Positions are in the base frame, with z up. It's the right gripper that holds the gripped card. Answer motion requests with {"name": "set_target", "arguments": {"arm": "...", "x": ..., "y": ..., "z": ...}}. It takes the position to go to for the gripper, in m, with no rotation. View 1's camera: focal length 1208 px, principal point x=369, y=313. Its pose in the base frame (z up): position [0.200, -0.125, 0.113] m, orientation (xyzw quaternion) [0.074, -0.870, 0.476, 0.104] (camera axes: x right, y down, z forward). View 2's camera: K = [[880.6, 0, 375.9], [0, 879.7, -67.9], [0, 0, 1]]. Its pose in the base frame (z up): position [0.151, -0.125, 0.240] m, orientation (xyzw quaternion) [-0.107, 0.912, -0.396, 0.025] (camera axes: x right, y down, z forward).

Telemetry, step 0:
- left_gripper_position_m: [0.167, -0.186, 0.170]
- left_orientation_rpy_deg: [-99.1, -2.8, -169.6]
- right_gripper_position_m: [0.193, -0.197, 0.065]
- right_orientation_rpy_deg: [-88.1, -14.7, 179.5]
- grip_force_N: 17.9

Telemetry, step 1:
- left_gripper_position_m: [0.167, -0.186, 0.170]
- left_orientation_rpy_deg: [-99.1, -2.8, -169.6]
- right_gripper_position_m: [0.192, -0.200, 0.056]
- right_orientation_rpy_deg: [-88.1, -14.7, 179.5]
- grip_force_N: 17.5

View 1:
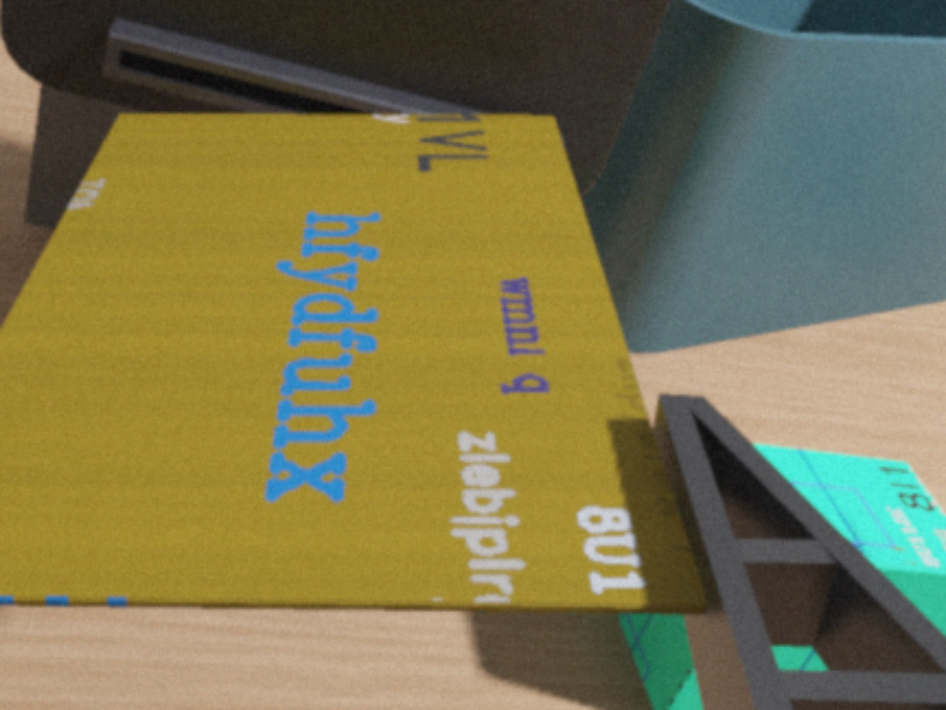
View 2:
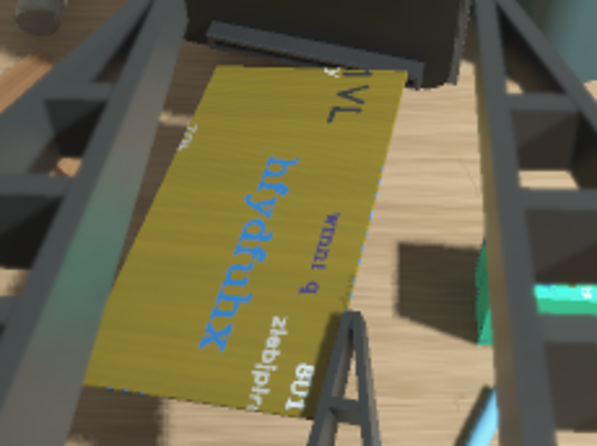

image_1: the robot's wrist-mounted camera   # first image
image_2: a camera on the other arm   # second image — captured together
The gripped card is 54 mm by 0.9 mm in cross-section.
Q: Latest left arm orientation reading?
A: [-99.1, -2.8, -169.6]
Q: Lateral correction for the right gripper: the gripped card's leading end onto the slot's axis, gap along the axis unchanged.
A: {"name": "set_target", "arguments": {"arm": "right", "x": 0.192, "y": -0.200, "z": 0.055}}
